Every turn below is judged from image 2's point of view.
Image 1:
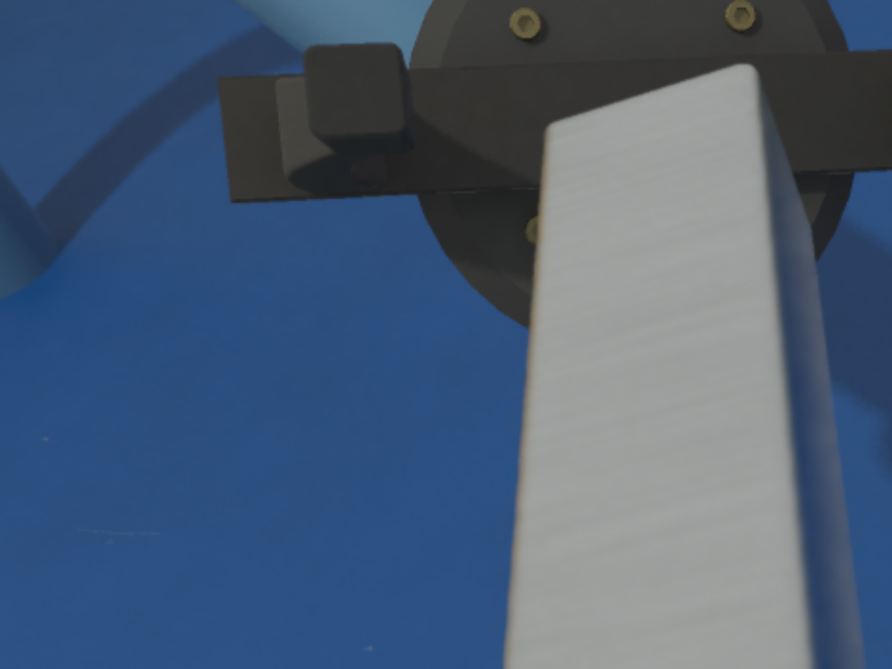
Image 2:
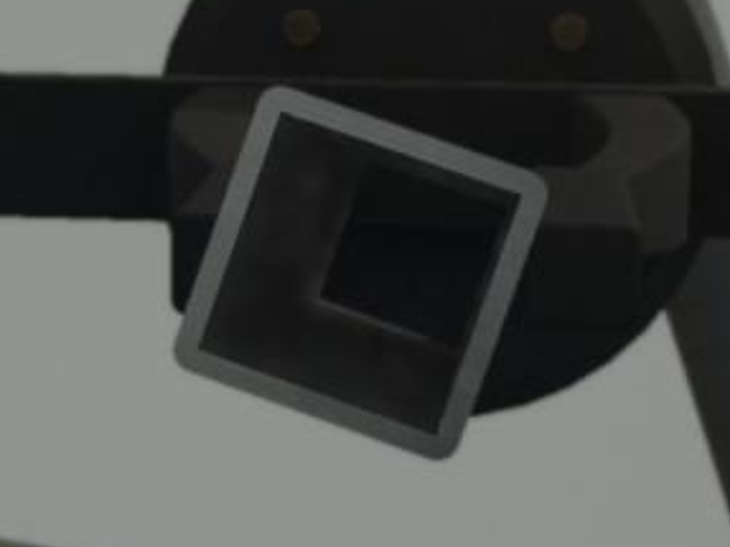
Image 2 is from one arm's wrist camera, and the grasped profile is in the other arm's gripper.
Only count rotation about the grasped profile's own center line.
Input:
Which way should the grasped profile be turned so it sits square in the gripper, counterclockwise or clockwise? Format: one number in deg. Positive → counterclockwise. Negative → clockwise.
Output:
18

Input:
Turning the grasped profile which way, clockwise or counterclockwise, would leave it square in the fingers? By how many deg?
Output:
18 degrees counterclockwise
